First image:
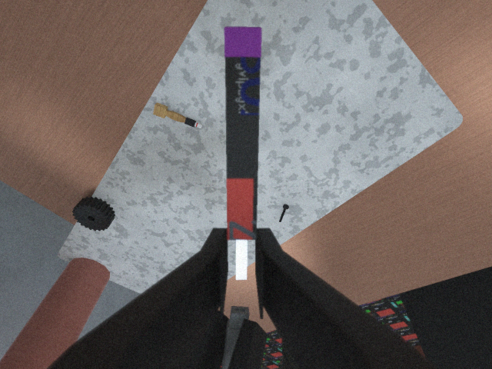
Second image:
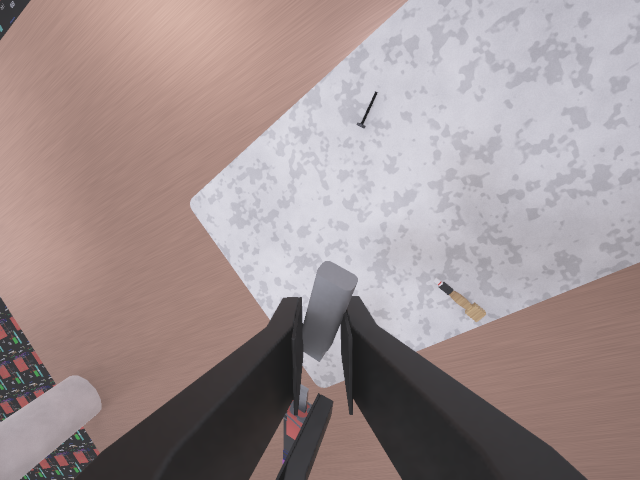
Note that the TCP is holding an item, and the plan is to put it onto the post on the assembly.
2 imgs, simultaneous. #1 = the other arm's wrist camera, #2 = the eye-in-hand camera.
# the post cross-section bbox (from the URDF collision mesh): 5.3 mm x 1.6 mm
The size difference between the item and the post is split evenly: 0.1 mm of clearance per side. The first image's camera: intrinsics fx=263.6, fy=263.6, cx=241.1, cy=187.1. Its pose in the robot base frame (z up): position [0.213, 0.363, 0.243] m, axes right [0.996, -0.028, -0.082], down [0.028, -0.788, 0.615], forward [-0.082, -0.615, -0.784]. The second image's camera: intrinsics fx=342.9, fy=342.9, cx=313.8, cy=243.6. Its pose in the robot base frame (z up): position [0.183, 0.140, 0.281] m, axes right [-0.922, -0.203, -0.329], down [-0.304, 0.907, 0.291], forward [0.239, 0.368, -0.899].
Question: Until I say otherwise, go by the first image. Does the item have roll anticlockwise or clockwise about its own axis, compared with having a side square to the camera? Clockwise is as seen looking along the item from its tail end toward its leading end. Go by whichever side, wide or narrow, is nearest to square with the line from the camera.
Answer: clockwise
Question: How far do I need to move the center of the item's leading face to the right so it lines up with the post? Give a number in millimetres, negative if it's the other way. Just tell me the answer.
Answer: 0.4
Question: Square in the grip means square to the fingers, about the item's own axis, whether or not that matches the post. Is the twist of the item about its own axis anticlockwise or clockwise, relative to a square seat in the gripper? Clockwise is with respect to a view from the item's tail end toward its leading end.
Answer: clockwise
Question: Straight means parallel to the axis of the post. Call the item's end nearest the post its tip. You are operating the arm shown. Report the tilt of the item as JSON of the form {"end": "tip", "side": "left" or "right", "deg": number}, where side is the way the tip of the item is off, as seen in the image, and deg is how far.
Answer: {"end": "tip", "side": "right", "deg": 6}
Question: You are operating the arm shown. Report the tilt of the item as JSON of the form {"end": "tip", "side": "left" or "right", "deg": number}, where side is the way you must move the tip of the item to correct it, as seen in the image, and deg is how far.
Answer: {"end": "tip", "side": "left", "deg": 6}
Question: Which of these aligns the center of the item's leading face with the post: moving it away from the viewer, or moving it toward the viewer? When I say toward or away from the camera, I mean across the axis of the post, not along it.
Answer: toward
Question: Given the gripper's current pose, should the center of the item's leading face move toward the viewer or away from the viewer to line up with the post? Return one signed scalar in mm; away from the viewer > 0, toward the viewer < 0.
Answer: -5.2
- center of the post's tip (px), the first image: (241, 278)
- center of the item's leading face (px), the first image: (240, 309)
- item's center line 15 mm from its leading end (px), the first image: (237, 332)
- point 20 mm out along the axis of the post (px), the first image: (241, 312)
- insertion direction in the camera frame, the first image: [0.00, -0.96, -0.27]
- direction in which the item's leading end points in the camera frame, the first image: [0.11, -0.96, -0.27]
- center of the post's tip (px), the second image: (302, 387)
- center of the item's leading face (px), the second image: (312, 350)
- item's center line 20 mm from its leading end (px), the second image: (321, 322)
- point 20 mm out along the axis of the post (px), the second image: (305, 363)
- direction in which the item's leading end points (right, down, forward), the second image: [-0.16, 0.69, 0.71]
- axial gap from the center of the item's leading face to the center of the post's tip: 22.7 mm
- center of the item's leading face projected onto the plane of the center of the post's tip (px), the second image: (309, 377)
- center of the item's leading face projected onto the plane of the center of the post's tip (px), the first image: (240, 272)
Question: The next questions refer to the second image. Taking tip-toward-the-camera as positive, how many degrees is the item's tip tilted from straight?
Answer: -2 degrees
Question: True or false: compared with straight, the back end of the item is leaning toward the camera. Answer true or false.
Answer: true
